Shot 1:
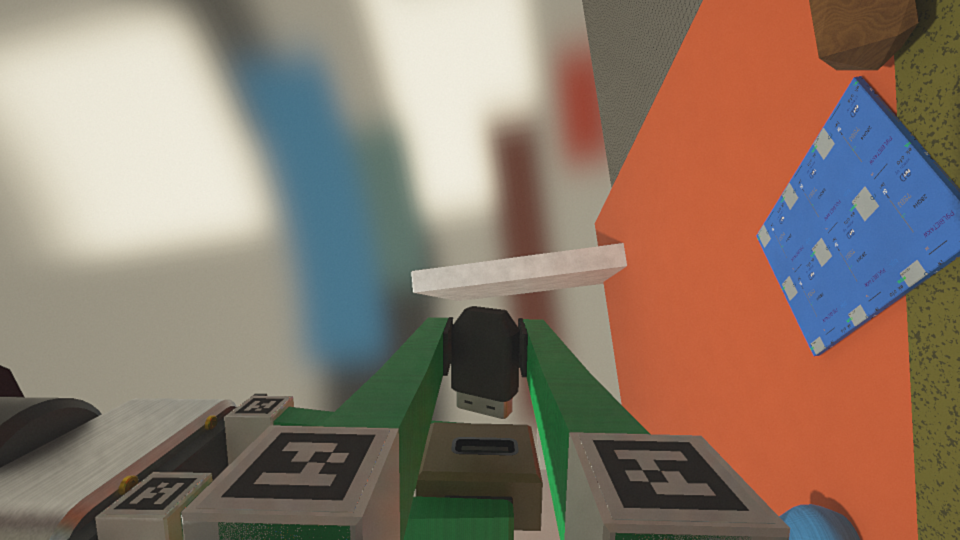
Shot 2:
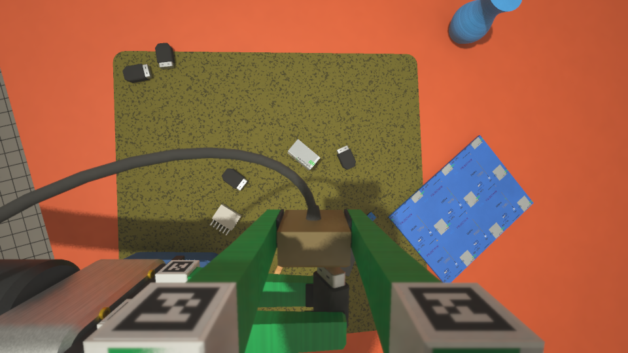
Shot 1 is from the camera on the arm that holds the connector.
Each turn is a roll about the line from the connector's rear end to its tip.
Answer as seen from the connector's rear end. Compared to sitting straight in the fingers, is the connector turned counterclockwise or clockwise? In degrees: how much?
clockwise, 25.4°
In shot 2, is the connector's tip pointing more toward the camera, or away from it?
toward
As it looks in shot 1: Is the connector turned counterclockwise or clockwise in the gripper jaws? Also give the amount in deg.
clockwise, 25.4°
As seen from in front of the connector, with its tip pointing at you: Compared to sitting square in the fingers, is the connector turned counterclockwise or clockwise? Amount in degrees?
counterclockwise, 25.4°
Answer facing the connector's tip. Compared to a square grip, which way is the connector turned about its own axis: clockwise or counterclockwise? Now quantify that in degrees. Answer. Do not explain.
counterclockwise, 25.4°
